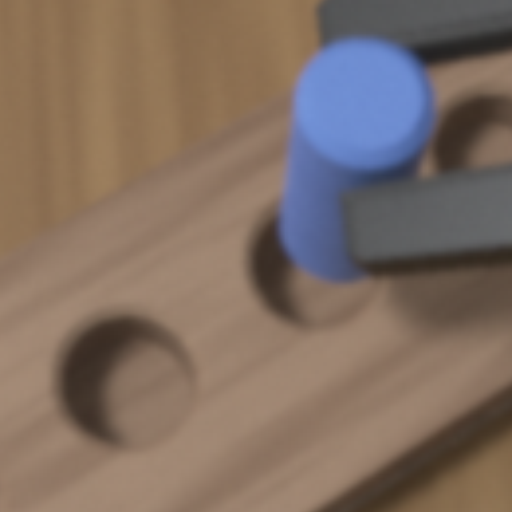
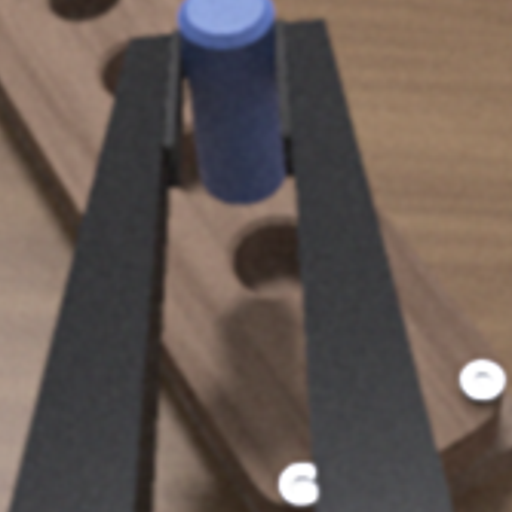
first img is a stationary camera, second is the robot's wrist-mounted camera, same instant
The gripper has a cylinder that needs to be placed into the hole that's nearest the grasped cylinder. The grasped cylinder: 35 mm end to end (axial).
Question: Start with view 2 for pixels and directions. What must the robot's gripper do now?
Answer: Move the cylinder 3.2 mm to the right. Then push it straight in.
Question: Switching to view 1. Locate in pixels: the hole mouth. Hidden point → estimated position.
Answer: (318,260)
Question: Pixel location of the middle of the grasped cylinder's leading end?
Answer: (341,229)
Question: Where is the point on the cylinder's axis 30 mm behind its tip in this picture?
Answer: (362,120)
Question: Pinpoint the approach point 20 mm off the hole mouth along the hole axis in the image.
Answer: (336,203)
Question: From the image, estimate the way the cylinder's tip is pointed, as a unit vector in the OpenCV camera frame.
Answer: [-0.09, 0.37, 0.92]
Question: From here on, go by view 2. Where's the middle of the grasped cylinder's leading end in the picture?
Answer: (244,178)
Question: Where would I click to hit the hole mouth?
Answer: (276,256)
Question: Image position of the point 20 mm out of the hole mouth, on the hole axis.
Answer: (265,181)
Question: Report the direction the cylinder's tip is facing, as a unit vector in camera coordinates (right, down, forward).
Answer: [0.08, 0.70, 0.71]
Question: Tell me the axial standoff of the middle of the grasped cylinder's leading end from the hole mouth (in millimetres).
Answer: 21.3 mm
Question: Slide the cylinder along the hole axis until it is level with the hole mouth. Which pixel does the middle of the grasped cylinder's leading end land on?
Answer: (257,257)
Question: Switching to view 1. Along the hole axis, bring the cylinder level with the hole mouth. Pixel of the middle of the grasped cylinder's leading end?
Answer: (321,288)
